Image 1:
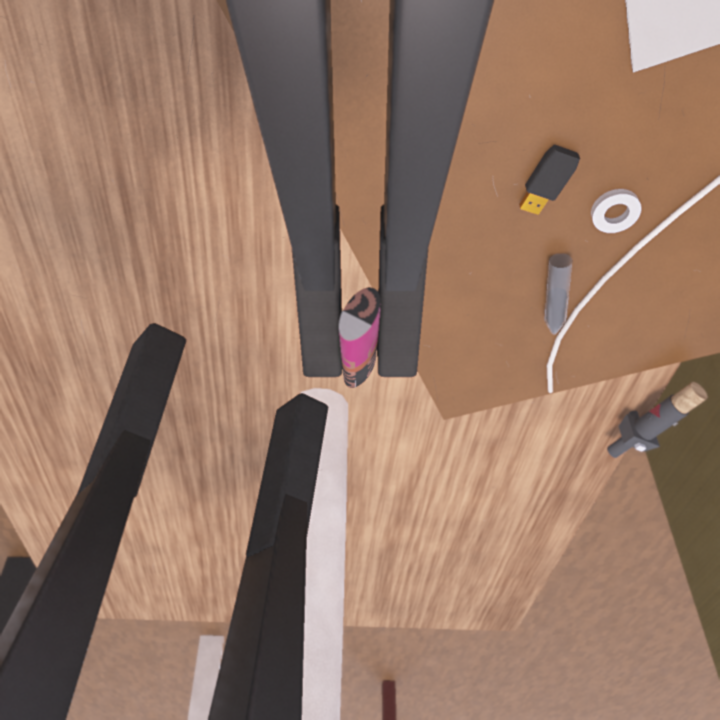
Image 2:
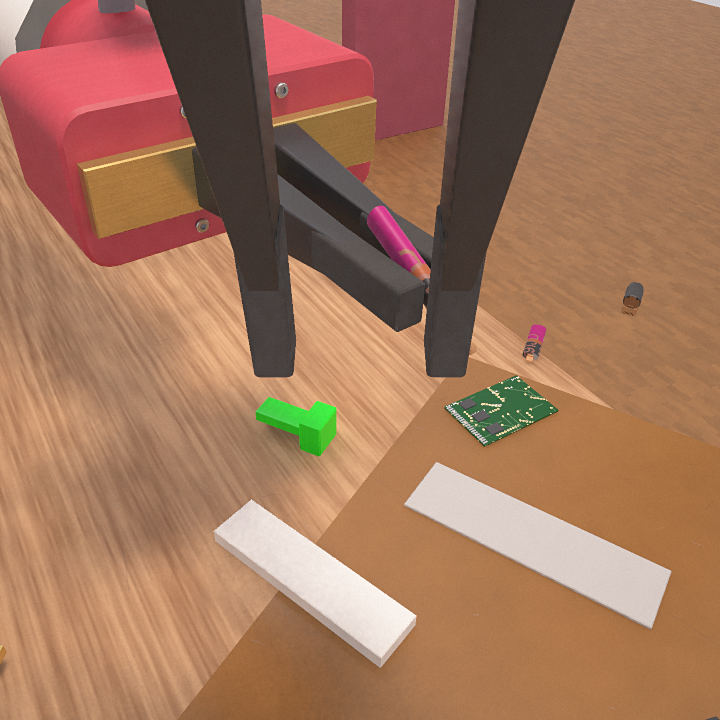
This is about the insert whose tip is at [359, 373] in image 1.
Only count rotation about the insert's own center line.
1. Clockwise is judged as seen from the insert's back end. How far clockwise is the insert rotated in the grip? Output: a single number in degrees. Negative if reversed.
+28.3
